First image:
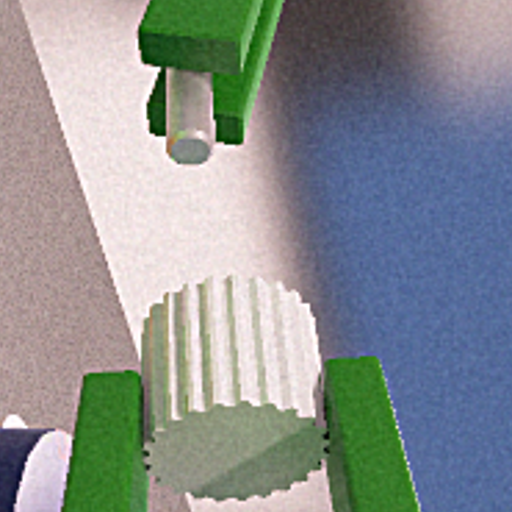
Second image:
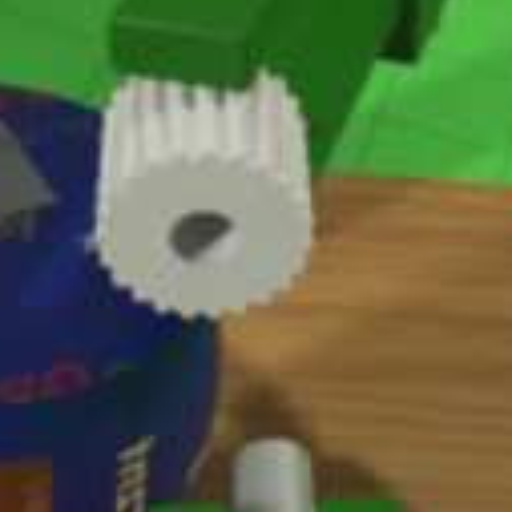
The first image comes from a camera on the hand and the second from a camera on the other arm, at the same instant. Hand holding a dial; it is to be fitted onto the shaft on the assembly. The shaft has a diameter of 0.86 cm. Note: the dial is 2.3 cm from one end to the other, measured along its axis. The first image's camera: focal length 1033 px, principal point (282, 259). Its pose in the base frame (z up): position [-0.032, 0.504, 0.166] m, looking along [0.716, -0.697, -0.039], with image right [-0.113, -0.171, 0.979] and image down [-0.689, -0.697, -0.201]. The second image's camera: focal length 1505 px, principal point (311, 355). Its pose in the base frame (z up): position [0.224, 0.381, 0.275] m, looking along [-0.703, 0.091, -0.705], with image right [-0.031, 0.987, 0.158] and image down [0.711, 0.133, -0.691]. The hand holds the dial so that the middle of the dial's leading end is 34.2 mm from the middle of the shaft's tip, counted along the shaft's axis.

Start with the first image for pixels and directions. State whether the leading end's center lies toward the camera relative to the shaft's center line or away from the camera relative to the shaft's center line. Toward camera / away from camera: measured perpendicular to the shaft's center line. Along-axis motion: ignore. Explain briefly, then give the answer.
The first image: leading end at (228, 330), shaft at (190, 151)
The second image: leading end at (204, 239), shaft at (271, 460)
Let g be the gap along the axis, d the offset away from the first image's camera, and s the offset to the right in the first image
s ≈ 5.1 mm
In the first image it looks 28.3 mm out along the axis: 0.68 g + 0.74 d - 0.02 s = 28.3
In the second image it looks -7.3 mm across the axis (right is positive): -1.0 d - 0.02 s = -7.3
Solving: g = 33.9 mm, d = 7.2 mm
Answer: away

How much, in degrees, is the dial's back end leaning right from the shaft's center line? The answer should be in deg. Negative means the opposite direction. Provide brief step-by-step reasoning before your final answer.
Leading end at (228, 330)
20 mm back along its center line: (236, 439)
If it were straight, that would be at (233, 439)
The difference has a component of 2.5 px right
At about 6.83 px/mm, that's 2.5 / 6.83 = 0.4 mm
Its back end leans asin(0.4 / 20) = 1° that way, so its leading end points left
Answer: 1

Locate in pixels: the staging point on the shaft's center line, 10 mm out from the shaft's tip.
(191, 192)

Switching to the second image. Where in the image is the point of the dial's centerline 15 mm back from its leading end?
(204, 167)

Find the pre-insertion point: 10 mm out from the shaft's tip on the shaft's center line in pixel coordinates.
(269, 397)

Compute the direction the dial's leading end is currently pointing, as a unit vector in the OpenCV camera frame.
[0.05, 0.70, -0.72]

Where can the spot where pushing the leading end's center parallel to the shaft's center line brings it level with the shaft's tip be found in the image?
(204, 432)

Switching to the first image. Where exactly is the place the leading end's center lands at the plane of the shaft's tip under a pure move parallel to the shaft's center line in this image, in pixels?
(220, 180)
